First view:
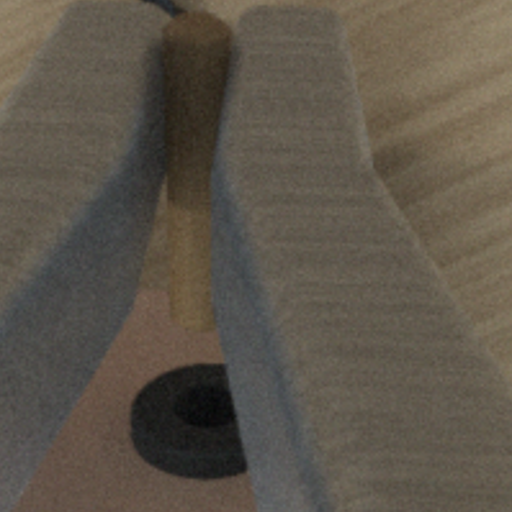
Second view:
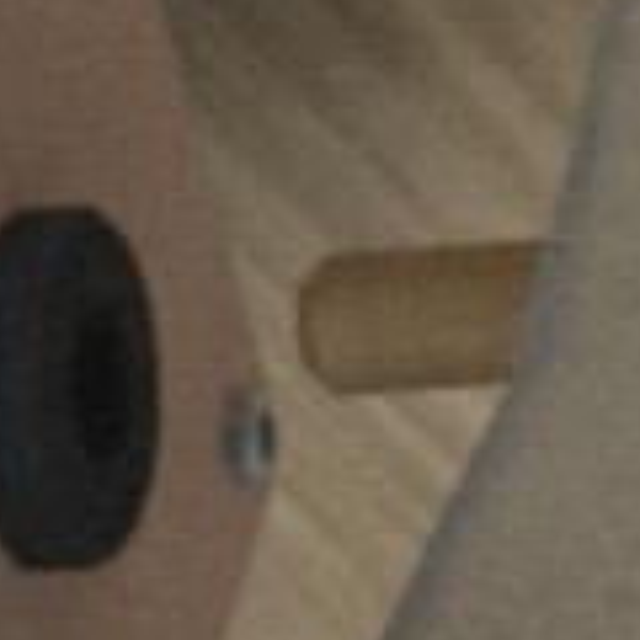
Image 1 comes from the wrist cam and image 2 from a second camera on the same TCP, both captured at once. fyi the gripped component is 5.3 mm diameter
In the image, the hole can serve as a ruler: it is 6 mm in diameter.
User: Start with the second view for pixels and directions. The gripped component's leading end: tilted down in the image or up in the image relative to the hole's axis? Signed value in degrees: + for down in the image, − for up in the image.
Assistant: 0
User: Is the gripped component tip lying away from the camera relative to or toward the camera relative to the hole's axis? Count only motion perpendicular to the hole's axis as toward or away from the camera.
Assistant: Away
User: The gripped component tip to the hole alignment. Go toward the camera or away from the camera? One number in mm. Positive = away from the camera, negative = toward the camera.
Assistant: -1.0
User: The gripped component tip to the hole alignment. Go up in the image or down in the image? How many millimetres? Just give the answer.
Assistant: Down, 1.6 mm
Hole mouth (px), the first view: (208, 405)
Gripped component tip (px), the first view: (201, 320)
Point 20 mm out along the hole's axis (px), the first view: (206, 205)
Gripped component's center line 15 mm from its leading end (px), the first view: (198, 166)
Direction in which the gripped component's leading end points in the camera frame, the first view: [-0.02, 0.91, 0.42]
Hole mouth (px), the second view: (102, 384)
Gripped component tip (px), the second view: (310, 326)
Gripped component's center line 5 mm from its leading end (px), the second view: (442, 317)
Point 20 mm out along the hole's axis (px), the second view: (637, 348)
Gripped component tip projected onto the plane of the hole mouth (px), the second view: (110, 340)
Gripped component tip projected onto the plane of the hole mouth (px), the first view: (202, 393)
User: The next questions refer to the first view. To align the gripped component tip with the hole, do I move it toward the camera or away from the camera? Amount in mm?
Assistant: Toward, 1.8 mm
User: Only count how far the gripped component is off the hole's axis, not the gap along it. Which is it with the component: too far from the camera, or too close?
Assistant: Too far from the camera, 1.8 mm.
